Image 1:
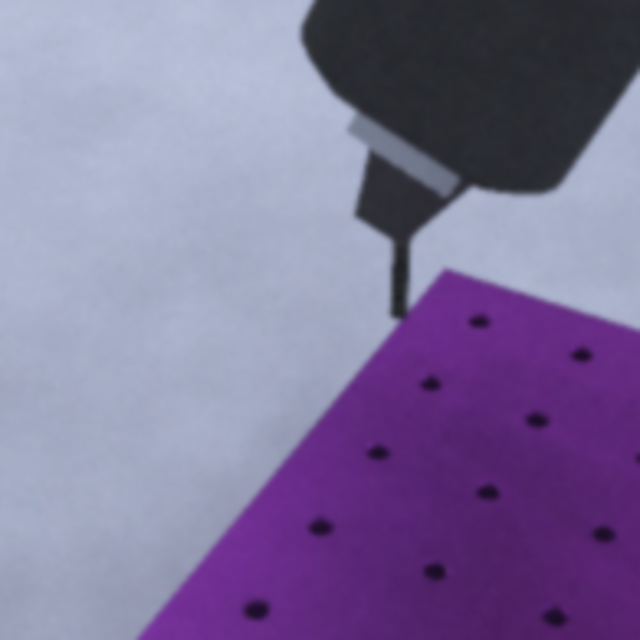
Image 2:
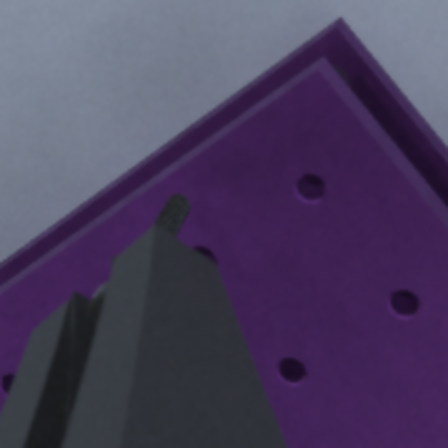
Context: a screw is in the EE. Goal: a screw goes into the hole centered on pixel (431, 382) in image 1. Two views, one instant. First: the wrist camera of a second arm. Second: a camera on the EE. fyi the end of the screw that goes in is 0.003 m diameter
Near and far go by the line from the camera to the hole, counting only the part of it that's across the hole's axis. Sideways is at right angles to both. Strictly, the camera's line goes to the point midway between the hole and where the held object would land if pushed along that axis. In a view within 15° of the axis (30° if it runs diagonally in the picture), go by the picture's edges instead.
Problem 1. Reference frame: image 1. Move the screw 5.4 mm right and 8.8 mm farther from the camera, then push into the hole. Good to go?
Not yet. That move goes the wrong way. Move the screw 5.4 mm right and 8.8 mm closer to the camera. Then guide it straight in.
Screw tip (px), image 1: (398, 315)
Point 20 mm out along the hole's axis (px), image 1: (436, 277)
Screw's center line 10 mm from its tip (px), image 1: (400, 262)
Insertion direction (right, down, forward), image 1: [-0.03, 0.77, 0.63]
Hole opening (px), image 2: (201, 260)
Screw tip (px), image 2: (179, 204)
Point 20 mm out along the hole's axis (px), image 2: (158, 349)
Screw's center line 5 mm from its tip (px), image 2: (168, 224)
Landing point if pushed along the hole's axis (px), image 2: (191, 183)
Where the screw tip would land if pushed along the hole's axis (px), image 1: (397, 345)
